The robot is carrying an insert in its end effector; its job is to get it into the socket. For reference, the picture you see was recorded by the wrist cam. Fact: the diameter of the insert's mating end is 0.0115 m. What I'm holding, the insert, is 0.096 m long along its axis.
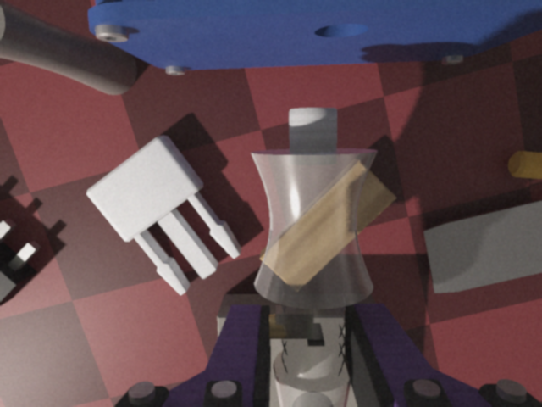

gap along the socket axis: 1.6 cm
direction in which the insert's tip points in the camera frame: [-0.02, -0.98, -0.19]
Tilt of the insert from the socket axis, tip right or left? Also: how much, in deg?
right, 1°
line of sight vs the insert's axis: 87°
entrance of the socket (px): (341, 31)
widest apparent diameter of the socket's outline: 54 px
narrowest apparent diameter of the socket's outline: 13 px
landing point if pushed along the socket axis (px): (312, 37)
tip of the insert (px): (313, 109)
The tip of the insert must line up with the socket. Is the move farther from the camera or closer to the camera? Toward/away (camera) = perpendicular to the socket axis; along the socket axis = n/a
closer
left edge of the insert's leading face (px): (290, 109)
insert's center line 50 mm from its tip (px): (312, 302)
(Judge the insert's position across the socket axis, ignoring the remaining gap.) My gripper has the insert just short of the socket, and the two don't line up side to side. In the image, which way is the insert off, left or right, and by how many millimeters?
Left, 6 mm
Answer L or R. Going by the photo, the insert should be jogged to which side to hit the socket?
R
